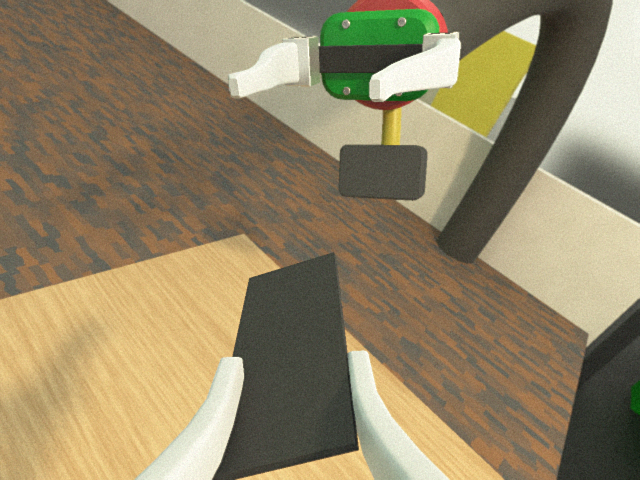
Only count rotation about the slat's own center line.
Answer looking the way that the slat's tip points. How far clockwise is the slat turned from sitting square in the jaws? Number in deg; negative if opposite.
-17

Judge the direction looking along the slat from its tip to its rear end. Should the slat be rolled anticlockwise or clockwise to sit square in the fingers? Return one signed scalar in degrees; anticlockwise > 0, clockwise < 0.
17
